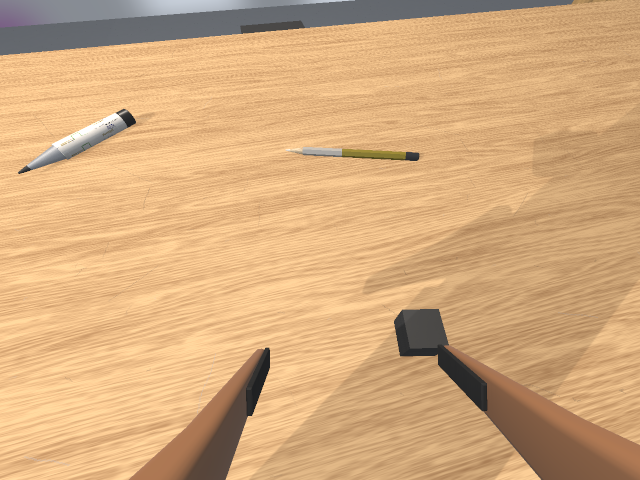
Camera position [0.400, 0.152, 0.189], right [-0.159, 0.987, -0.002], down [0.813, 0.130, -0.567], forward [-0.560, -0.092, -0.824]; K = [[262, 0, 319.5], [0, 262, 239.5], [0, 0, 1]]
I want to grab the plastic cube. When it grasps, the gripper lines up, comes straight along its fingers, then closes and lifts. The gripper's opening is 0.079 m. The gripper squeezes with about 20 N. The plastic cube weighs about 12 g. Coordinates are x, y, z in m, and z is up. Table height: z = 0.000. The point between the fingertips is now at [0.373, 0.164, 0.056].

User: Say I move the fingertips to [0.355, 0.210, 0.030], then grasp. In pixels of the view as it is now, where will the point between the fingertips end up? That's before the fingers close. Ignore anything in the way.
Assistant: [432, 346]

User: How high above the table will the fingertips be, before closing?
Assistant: 0.030 m

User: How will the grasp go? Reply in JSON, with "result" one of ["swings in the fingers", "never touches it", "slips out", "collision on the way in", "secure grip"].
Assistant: {"result": "never touches it"}

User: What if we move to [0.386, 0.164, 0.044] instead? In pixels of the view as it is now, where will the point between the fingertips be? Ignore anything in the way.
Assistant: [348, 390]

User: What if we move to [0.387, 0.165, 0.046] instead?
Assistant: [351, 392]

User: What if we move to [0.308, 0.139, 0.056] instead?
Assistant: [323, 238]

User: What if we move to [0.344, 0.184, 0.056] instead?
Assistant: [398, 304]

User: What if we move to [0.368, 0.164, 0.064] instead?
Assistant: [356, 340]

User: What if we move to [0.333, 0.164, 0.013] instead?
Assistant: [352, 307]

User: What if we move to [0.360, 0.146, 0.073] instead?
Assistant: [321, 312]

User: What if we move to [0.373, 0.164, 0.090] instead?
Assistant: [363, 336]
